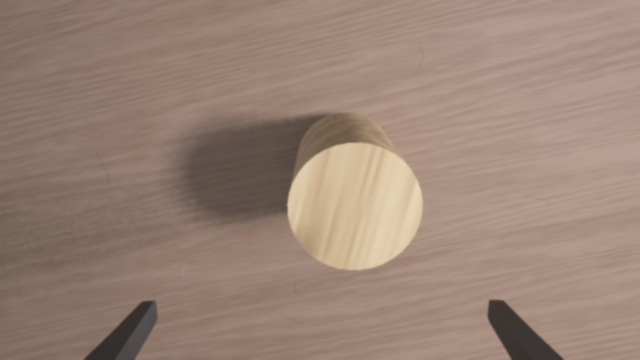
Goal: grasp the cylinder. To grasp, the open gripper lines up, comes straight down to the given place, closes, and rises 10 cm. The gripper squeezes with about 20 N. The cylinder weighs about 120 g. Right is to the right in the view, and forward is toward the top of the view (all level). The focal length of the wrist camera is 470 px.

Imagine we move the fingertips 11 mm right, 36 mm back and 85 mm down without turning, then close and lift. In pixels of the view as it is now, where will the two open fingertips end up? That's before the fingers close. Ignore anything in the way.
(248, 279) and (441, 279)

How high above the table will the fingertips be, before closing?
63 mm

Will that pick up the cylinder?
No

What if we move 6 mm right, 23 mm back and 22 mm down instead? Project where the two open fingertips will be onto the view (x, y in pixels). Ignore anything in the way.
(203, 335) and (476, 334)

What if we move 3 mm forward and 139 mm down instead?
(239, 169) and (403, 168)

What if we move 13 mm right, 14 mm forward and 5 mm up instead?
(193, 271) and (550, 269)

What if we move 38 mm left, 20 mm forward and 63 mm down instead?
(110, 178) and (342, 177)

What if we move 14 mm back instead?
(161, 354) and (482, 353)
